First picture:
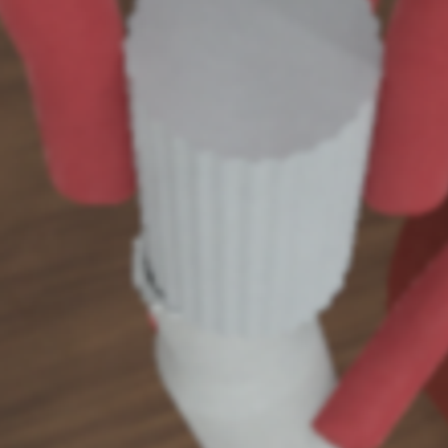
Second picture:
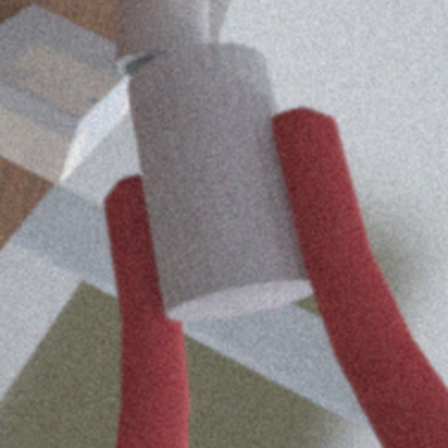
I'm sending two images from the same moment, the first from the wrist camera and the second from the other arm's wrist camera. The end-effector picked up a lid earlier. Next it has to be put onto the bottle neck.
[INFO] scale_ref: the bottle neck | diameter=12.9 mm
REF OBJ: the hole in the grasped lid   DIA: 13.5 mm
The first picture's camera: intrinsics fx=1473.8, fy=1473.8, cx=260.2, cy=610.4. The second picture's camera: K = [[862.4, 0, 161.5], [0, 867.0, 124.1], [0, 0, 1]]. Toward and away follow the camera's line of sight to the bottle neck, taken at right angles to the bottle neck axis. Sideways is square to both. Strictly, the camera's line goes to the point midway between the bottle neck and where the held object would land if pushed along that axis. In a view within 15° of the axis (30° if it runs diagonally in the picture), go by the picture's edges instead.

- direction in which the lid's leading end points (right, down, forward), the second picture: [-0.17, -0.91, 0.38]
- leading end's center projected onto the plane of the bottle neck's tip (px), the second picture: (196, 62)
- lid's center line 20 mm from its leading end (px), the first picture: (251, 124)
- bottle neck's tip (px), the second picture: (162, 69)
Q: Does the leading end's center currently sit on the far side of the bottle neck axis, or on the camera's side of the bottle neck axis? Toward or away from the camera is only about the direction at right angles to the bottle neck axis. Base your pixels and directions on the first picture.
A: camera's side
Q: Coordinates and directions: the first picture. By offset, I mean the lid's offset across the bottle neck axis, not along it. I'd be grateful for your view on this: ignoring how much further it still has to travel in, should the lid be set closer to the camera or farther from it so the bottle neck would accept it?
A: farther
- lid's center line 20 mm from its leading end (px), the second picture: (226, 221)
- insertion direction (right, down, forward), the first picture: [0.18, 0.25, 0.95]
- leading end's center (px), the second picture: (196, 77)
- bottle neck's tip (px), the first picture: (197, 255)
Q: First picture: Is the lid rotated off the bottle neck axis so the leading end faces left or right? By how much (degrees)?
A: 10° left
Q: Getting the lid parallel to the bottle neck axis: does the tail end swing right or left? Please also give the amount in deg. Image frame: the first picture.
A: 10° left
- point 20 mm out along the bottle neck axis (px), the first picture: (143, 137)
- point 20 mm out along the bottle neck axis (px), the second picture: (162, 214)
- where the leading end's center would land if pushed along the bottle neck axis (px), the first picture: (252, 256)
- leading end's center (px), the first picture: (247, 245)
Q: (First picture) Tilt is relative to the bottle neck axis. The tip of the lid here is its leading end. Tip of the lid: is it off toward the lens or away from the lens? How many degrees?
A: Away from the lens, 5°
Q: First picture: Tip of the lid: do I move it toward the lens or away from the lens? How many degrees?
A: Toward the lens, 5°
